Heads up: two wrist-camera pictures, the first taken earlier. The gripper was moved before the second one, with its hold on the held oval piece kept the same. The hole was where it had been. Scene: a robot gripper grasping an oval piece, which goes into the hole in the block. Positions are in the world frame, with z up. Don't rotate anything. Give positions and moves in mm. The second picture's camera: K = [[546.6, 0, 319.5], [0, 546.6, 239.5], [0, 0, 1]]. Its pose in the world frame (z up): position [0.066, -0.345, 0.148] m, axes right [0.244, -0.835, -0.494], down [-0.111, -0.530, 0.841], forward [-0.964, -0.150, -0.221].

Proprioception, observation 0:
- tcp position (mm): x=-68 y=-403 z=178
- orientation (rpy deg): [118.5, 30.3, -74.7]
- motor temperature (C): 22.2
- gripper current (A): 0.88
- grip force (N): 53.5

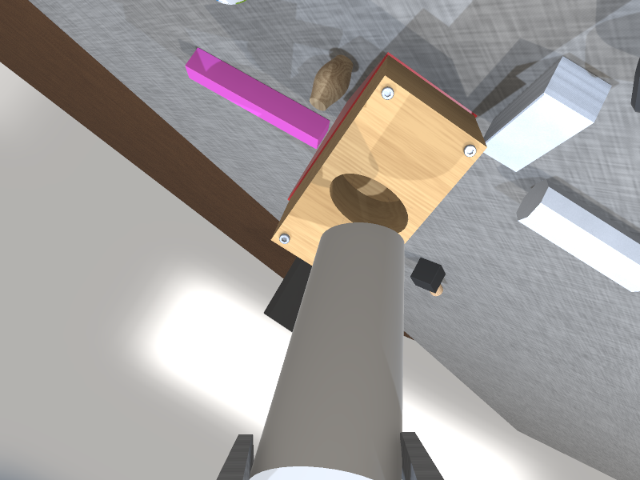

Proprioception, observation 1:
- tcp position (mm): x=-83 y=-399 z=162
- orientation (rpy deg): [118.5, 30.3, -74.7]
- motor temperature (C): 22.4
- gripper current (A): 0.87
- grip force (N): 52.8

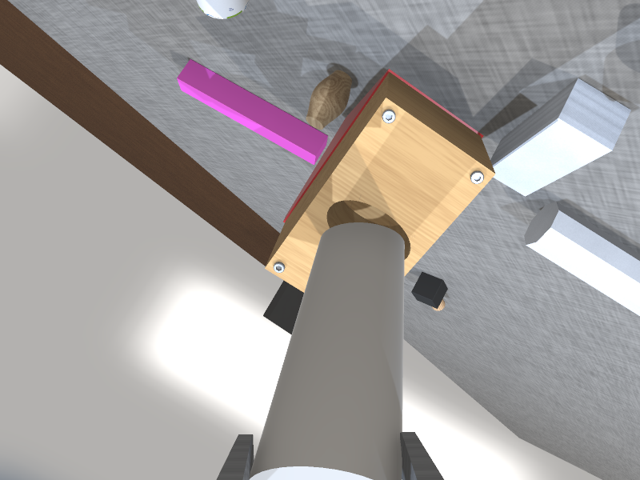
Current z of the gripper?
162
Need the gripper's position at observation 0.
x=-68 y=-403 z=178
